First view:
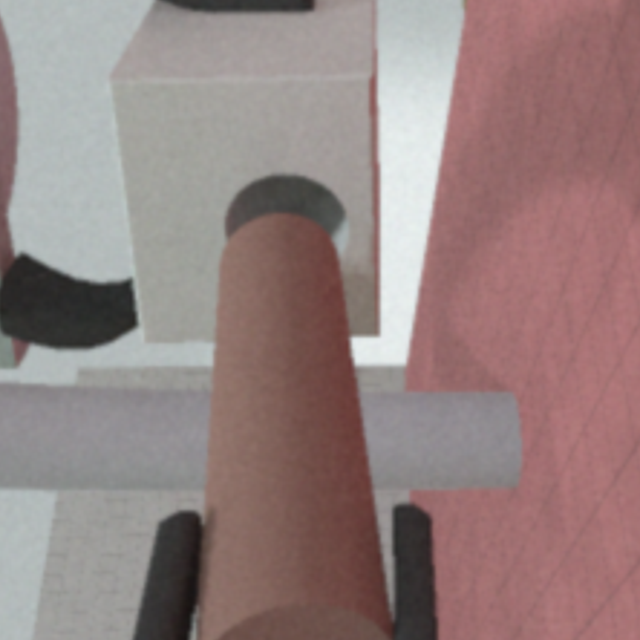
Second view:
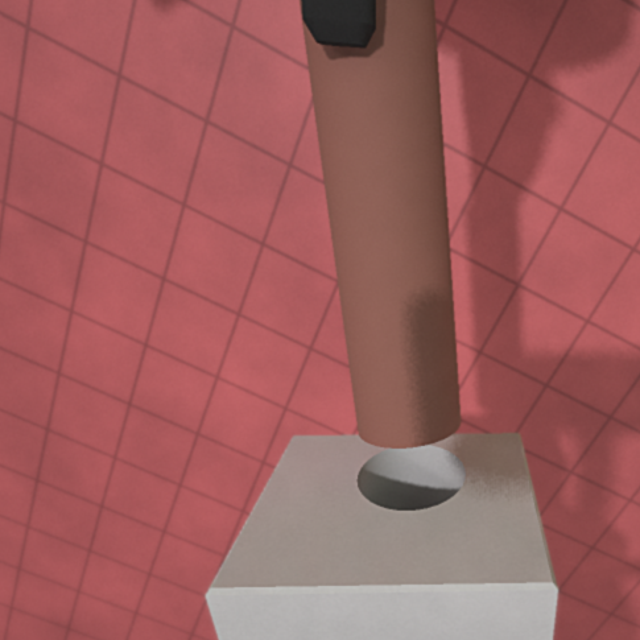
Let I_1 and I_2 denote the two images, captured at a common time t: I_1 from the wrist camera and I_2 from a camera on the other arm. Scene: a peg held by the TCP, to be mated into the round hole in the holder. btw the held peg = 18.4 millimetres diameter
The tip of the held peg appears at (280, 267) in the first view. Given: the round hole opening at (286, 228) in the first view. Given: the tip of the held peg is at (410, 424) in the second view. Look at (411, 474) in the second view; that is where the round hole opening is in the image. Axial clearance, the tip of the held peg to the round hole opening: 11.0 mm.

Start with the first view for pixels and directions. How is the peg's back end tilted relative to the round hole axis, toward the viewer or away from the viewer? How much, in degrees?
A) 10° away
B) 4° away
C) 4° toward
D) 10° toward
C
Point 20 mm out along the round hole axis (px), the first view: (275, 300)
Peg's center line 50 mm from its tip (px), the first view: (289, 496)
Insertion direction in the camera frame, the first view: [-0.03, -0.38, 0.92]
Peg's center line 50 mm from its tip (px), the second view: (379, 114)
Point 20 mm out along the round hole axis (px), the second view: (406, 378)
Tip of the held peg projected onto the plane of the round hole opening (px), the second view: (412, 474)
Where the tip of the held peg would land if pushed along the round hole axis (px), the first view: (285, 229)
